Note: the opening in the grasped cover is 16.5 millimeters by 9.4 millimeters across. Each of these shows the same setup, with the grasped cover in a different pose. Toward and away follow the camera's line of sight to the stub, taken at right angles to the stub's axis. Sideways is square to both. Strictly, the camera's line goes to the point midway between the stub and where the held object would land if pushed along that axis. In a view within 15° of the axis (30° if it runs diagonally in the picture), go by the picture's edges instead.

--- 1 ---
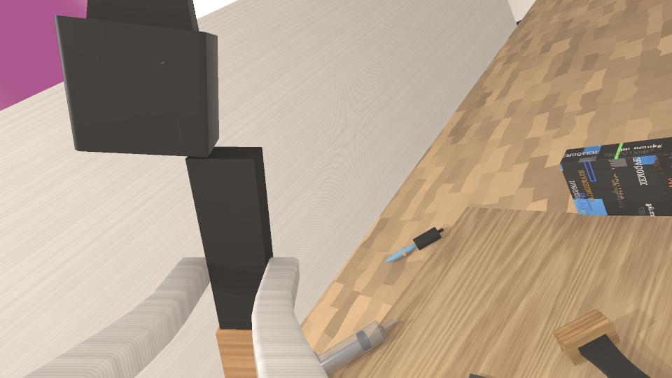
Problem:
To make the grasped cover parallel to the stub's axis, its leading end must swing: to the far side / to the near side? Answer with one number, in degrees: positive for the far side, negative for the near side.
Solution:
+3
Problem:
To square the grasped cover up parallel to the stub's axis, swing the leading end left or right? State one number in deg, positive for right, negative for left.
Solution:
+8
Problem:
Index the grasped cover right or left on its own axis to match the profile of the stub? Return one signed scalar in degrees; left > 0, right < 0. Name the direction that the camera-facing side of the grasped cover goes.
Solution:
+11
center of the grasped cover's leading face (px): [156, 143]
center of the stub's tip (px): [225, 152]
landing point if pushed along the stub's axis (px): [158, 153]

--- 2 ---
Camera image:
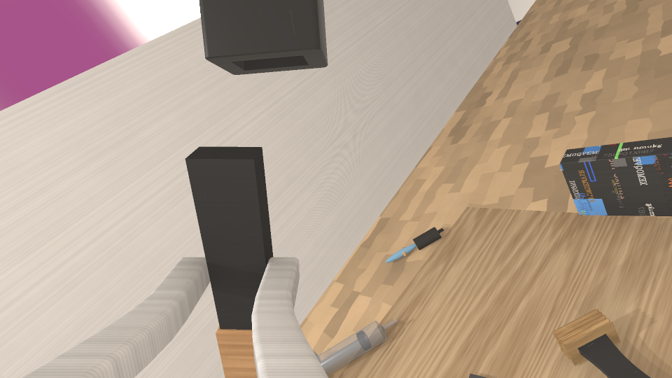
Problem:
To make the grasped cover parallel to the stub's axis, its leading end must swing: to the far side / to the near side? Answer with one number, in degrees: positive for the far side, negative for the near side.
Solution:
+19
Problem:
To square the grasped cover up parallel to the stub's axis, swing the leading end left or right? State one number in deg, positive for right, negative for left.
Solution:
+1
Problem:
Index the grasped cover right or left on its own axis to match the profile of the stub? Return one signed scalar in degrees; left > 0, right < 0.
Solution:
-1
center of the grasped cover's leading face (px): [271, 63]
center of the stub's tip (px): [225, 152]
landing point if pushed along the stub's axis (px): [277, 136]

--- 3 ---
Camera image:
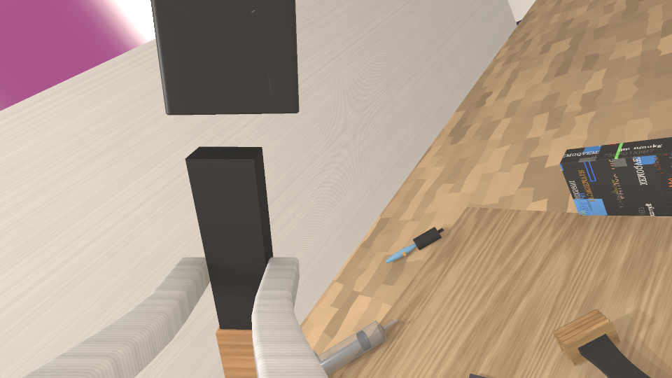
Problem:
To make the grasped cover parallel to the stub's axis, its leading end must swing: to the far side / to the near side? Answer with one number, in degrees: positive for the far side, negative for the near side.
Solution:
+10
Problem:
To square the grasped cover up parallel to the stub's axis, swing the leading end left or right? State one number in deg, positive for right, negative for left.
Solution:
+3
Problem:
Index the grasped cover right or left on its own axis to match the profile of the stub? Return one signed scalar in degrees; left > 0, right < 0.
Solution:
+9
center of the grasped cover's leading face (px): [239, 111]
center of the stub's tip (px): [225, 152]
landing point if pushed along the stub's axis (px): [244, 153]

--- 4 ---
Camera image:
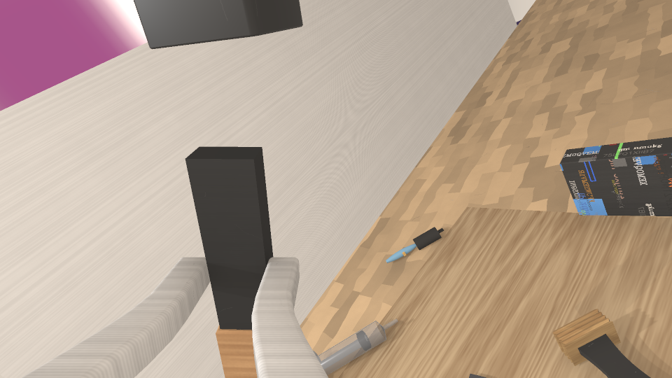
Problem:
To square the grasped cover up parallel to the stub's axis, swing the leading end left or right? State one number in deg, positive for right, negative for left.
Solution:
-7
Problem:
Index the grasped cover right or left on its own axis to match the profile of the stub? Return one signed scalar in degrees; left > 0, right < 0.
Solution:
-20
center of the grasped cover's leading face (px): [229, 37]
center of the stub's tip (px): [225, 152]
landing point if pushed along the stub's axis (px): [243, 152]

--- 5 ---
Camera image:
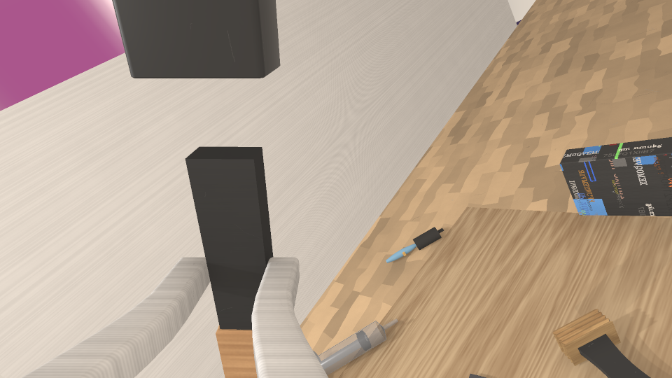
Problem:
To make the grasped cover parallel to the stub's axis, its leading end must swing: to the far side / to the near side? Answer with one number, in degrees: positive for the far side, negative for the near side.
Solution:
0
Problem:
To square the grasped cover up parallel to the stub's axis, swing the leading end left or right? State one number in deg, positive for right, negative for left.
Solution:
0
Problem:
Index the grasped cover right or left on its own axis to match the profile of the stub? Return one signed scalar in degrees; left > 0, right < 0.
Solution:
0
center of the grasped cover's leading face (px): [213, 71]
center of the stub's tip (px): [225, 152]
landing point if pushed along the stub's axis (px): [225, 152]

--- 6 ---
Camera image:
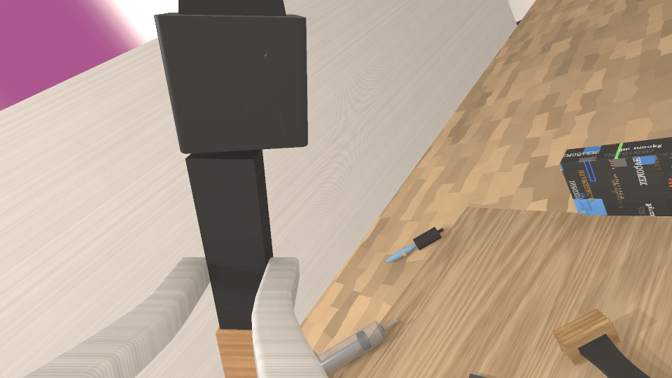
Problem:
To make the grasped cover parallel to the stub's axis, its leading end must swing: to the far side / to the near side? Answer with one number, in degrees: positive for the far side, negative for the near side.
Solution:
-2
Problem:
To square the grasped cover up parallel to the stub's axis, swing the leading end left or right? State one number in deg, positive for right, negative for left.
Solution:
+1
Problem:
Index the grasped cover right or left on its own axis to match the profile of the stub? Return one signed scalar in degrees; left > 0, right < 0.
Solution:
+15
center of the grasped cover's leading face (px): [246, 135]
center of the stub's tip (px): [225, 152]
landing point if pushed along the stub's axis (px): [248, 153]

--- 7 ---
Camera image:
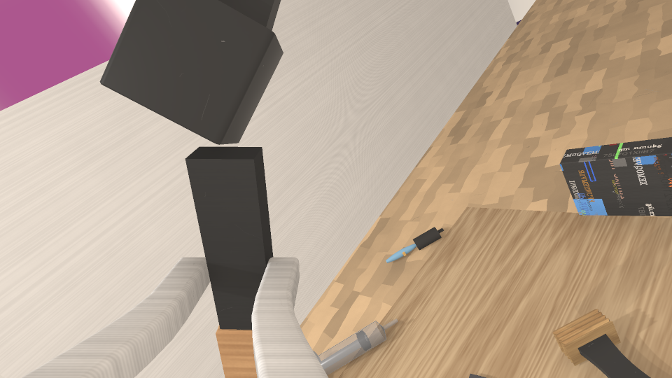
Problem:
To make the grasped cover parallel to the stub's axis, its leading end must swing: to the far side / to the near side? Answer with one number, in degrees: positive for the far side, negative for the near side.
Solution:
+6
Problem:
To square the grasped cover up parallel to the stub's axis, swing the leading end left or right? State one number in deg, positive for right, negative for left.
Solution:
+33
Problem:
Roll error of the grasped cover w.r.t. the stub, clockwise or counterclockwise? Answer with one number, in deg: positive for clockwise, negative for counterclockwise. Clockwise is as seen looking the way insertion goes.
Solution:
0
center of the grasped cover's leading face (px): [177, 117]
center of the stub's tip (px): [225, 152]
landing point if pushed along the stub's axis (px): [184, 153]

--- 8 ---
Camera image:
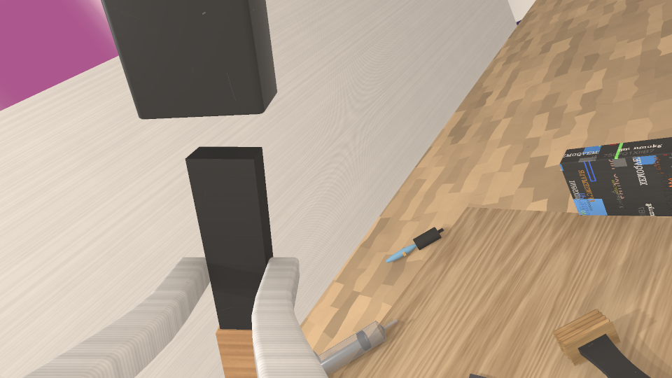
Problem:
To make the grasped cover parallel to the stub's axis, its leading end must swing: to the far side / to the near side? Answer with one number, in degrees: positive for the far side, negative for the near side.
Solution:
-2
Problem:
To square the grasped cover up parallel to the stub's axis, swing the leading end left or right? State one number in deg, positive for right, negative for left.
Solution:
-3
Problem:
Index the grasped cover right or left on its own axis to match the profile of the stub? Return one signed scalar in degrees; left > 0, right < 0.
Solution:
+1
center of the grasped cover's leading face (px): [214, 104]
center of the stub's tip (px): [225, 152]
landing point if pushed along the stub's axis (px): [221, 150]
